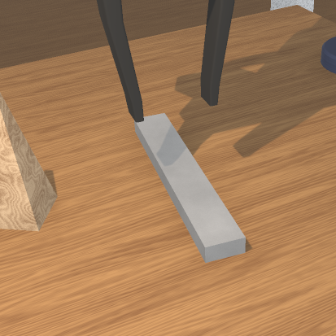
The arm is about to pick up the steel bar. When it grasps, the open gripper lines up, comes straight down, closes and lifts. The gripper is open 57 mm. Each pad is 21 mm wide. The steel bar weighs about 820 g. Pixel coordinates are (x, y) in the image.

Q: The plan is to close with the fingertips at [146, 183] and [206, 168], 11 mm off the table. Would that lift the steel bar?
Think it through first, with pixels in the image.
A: Way in: clear.
The fingers overlap it by 5 mm from their tips.
Width at the pads: 32 mm
Once gripped, the pads press on it head-on.
Weight: about 820 g
Center of mass: [181, 176], 1 mm horizontally from the middle of where it's gripped
The pads can hold that.
Answer: Yes.
